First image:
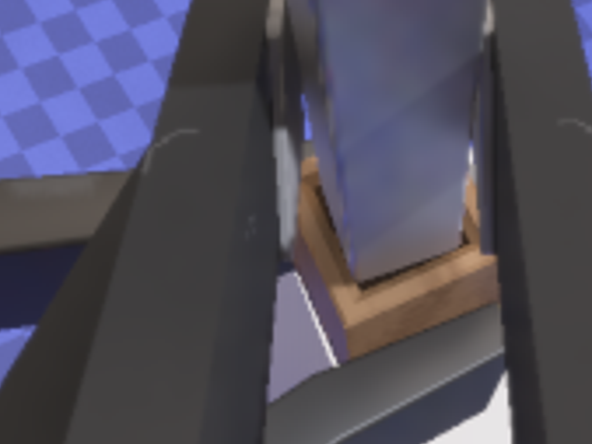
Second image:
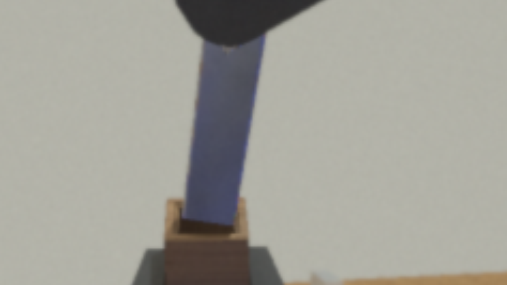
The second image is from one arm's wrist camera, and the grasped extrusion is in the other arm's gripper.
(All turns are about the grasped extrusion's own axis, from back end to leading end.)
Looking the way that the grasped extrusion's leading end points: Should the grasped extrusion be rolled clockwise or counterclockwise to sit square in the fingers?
Clockwise
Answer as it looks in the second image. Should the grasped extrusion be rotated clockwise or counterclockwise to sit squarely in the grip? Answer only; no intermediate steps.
Clockwise
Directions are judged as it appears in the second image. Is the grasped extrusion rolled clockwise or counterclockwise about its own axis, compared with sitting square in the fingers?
Counterclockwise
